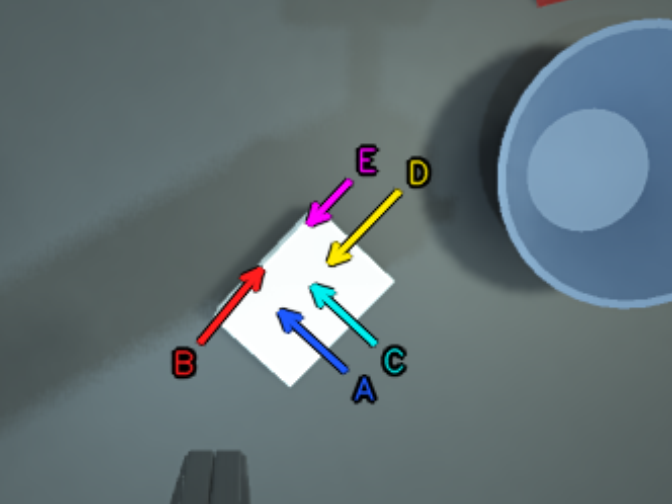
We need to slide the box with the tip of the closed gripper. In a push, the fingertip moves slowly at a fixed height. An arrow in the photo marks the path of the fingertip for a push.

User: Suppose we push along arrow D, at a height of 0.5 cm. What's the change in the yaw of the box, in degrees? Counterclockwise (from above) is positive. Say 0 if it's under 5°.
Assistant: 0
